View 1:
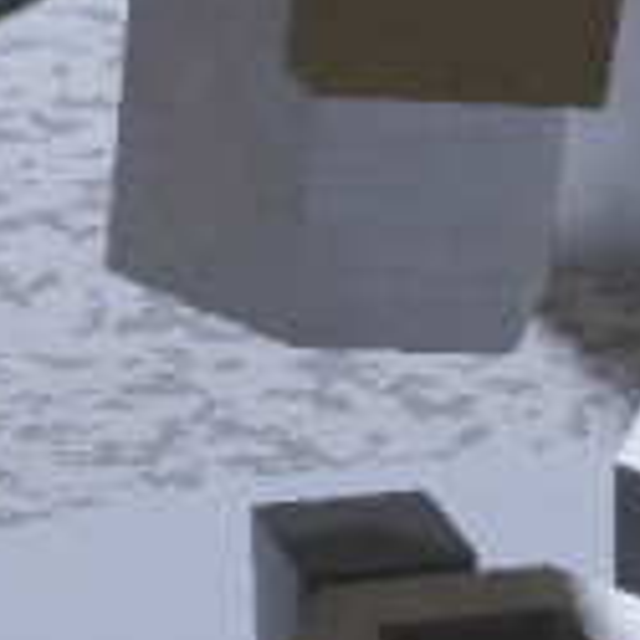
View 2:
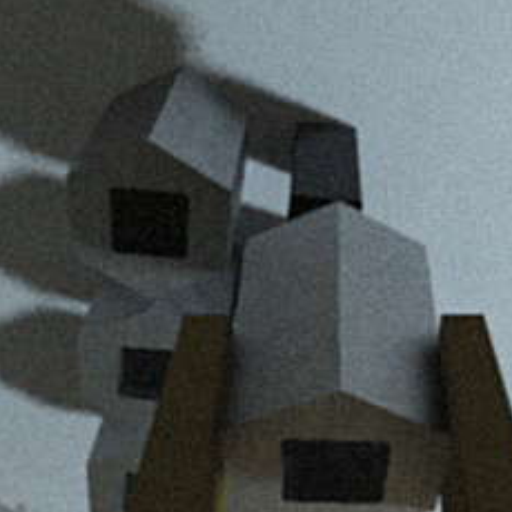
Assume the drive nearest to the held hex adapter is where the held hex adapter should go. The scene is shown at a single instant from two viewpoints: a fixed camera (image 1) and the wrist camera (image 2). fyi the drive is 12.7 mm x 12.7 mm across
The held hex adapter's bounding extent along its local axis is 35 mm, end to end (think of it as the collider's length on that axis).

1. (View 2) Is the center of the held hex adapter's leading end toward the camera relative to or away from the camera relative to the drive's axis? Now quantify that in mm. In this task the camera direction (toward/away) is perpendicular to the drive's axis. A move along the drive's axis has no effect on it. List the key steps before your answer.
View 2: leading end at [333, 280], drive at [322, 229]
View 1: leading end at [330, 282], drive at [364, 531]
Let g be the gap along the axis, d the offset away from view 2's camera, and s the offset to the right in view 2
s ≈ 1.8 mm
In view 2 it looks 7.9 mm out along the axis: 0.51 g + 0.86 d - 0.01 s = 7.9
In view 1 it looks 16.6 mm out along the axis: 0.92 g + 0.15 d + 0.36 s = 16.6
Solving: g = 17.5 mm, d = -1.2 mm
Answer: Toward, 1.2 mm

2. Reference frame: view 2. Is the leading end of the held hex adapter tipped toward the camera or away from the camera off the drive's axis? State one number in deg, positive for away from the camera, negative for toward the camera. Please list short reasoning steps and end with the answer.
Leading end at [333, 280]
30 mm back along its center line: [333, 438]
If it were straight, that would be at [335, 416]
The difference has a component of 23.9 px away from the camera
At about 5.82 px/mm, that's 23.9 / 5.82 = 4.1 mm
Its back end leans asin(4.1 / 30) = 8° that way, so its leading end points toward the camera
Answer: -8

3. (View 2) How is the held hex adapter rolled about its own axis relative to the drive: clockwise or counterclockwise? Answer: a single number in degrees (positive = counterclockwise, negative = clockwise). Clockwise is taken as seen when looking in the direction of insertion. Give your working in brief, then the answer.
Across its leading end, its midline runs from [247, 277] to [419, 283]
Matched to the drive, that would run from [247, 272] to [419, 287]
So it's rolled about 4° counterclockwise
Answer: 4
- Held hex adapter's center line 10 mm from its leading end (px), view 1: [345, 138]
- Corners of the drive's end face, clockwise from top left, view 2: [289, 193], [363, 200], [354, 262], [283, 256]
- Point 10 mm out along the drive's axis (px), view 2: [322, 260]
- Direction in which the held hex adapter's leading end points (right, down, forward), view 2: [0.00, -0.64, 0.77]
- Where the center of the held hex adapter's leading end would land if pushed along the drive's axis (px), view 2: [333, 223]
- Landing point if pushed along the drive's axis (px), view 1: [337, 524]
